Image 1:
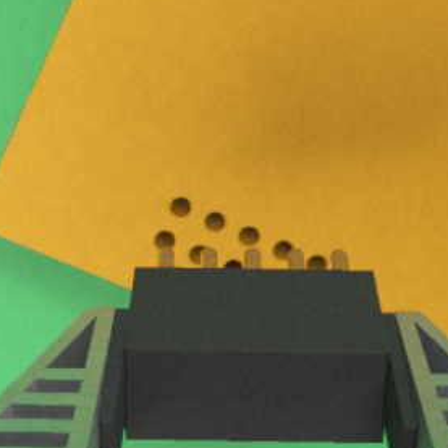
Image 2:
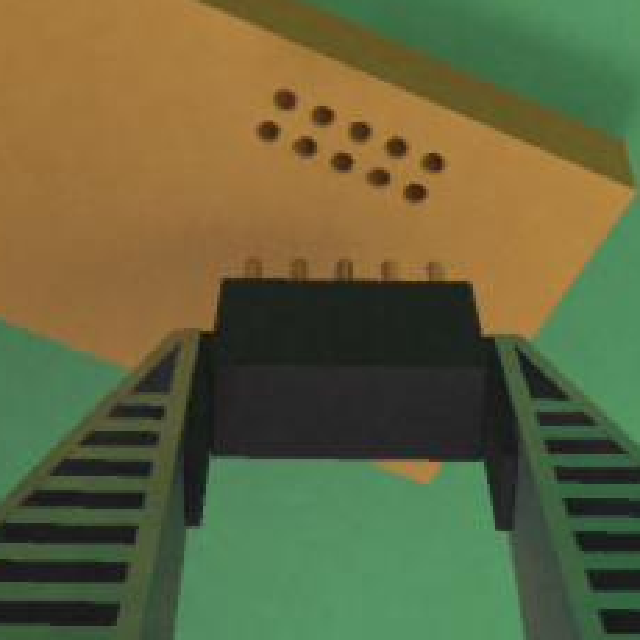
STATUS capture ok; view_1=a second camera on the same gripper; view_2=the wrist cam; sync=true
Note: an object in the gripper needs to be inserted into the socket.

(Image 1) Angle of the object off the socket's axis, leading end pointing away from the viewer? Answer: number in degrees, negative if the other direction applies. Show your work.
Leading end at (251,274)
20 mm back along its center line: (254,378)
If it were straight, that would be at (267,352)
The difference has a component of 25.0 px away from the viewer
At about 9.1 px/mm, that's 25.0 / 9.1 = 2.7 mm
Its rear end leans asin(2.7 / 20) = 8° that way, so its leading end points toward the viewer
Answer: -8
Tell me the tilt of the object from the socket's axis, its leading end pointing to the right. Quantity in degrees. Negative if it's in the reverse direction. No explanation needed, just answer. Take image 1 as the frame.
5
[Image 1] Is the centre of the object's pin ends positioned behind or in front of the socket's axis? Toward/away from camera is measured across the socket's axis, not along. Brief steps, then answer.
Image 1: leading end at (251,274), socket at (241,253)
Image 2: leading end at (344,286), socket at (350,147)
Let g be the gap along the axis, d the offset away from image 1's camera, and s the offset to the right in image 1
s ≈ 0.8 mm
In image 1 it looks 2.5 mm out along the axis: 0.38 g + 0.93 d - 0.01 s = 2.5
In image 2 it looks 15.5 mm out along the axis: 0.56 g - 0.81 d + 0.19 s = 15.5
Solving: g = 19.7 mm, d = -5.3 mm
Answer: In front
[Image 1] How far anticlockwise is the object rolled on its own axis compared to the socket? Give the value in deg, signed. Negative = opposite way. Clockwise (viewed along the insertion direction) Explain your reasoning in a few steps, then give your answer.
Across its leading end, its midline runs from (158,272) to (345,275)
Matched to the socket, that would run from (166,238) to (336,308)
So it's rolled about 24° anticlockwise
Answer: 24
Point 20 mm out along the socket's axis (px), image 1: (253,318)
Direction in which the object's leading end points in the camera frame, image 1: [0.00, -0.31, 0.95]
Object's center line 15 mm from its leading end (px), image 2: (346,364)
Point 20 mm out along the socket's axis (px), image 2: (343,248)
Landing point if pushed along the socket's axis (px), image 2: (351,183)
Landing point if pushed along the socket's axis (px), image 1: (240,215)
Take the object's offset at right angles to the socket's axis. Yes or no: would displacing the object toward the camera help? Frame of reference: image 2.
Yes
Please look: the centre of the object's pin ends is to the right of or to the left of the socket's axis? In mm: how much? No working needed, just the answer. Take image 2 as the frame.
0.4 mm right
